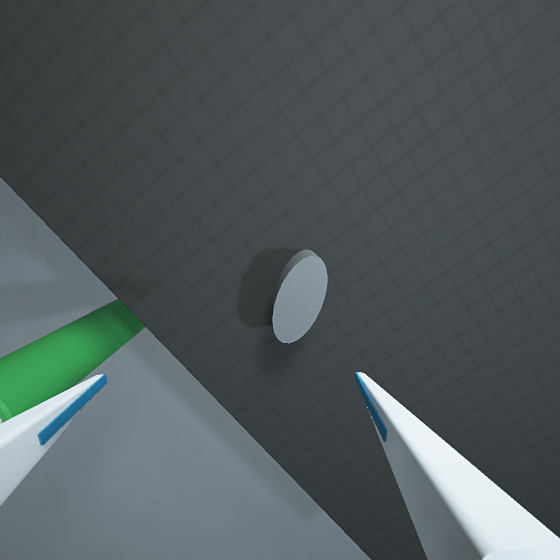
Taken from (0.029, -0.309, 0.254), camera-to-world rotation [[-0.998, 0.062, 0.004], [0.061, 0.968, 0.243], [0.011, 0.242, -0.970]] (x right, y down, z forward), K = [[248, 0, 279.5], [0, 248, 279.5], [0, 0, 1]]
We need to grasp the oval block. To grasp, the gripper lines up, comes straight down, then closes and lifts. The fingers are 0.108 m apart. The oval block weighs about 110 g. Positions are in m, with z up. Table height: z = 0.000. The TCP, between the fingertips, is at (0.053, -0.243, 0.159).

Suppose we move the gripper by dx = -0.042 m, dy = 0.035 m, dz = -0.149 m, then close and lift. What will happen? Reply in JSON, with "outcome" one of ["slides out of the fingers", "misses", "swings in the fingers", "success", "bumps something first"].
{"outcome": "success"}
